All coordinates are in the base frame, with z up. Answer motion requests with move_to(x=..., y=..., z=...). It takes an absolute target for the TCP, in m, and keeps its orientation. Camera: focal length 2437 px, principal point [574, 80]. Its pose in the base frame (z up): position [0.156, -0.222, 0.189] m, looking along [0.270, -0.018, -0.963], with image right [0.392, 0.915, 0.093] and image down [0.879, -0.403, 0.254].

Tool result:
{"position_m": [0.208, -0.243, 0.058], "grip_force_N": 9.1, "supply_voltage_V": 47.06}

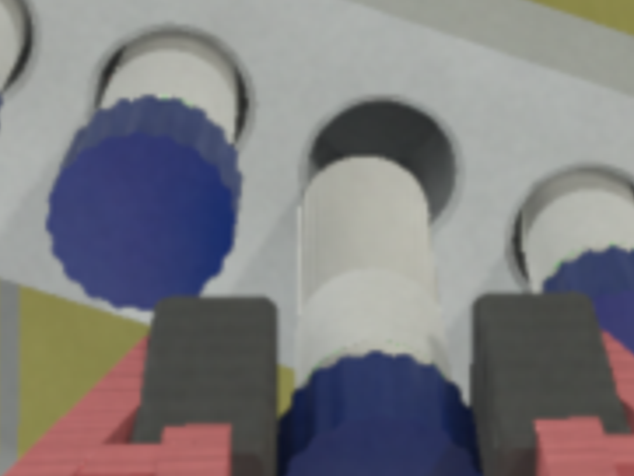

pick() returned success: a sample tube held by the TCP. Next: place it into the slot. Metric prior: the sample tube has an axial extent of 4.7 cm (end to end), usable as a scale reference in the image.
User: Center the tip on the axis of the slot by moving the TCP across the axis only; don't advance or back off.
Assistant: move_to(x=0.206, y=-0.241, z=0.058)

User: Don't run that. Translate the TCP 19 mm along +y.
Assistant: move_to(x=0.208, y=-0.224, z=0.058)
